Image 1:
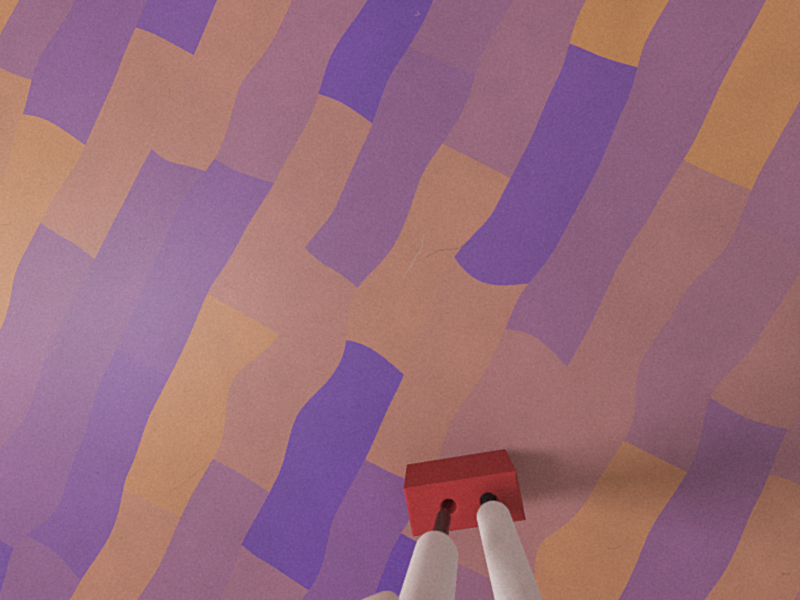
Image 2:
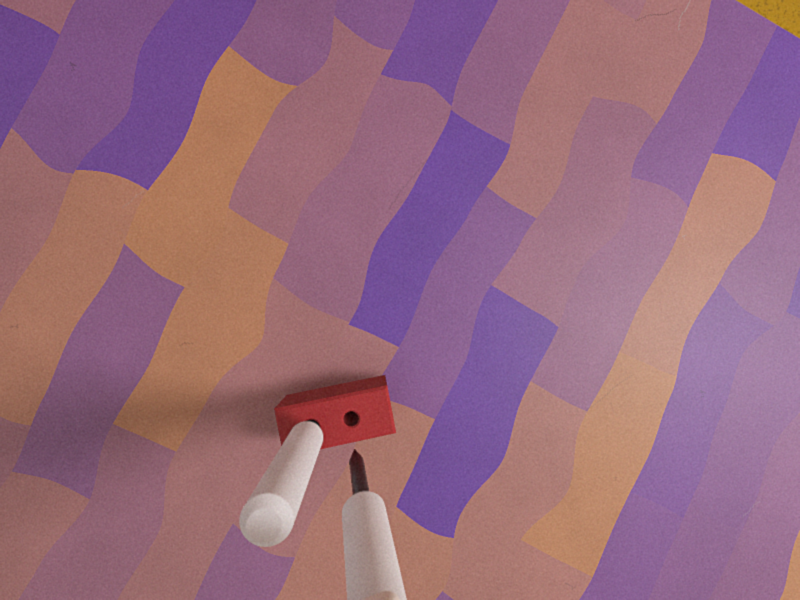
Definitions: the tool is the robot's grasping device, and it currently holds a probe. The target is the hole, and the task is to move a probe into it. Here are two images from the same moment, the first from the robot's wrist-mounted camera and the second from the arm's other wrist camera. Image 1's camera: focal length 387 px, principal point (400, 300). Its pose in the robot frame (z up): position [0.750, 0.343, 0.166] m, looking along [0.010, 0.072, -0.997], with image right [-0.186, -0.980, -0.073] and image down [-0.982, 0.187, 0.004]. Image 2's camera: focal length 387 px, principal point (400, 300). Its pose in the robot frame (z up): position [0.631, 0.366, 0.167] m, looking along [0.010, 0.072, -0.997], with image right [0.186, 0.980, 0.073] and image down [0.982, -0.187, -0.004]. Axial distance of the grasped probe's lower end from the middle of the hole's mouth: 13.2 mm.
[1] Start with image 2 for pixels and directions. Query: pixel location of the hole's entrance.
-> (350, 419)
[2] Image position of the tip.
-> (354, 450)
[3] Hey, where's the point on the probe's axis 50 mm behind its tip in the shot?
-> (372, 572)
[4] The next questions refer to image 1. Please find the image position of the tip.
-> (445, 509)
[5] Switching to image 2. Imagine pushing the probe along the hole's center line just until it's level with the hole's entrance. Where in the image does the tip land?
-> (356, 436)
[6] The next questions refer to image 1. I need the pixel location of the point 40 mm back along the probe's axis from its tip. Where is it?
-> (432, 573)
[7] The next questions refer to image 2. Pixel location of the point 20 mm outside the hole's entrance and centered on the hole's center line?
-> (347, 438)
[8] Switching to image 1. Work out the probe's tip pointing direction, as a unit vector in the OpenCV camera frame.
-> [0.19, 0.14, 0.97]
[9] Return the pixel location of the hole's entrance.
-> (449, 507)
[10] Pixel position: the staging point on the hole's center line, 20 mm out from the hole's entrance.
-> (452, 540)
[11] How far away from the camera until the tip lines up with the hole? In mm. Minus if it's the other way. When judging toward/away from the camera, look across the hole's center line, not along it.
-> +7
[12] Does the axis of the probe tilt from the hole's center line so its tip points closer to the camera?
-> No
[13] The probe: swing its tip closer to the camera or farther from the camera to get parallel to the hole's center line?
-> Closer
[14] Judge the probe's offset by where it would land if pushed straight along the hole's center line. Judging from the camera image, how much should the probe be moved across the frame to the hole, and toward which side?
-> 1 mm toward the right
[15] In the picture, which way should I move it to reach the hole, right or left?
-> right
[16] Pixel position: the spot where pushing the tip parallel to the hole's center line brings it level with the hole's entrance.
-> (443, 489)
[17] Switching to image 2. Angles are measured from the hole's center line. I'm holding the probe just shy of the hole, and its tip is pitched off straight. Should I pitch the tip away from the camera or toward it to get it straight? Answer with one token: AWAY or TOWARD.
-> AWAY
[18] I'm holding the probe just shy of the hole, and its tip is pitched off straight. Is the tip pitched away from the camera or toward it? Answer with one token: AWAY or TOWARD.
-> TOWARD
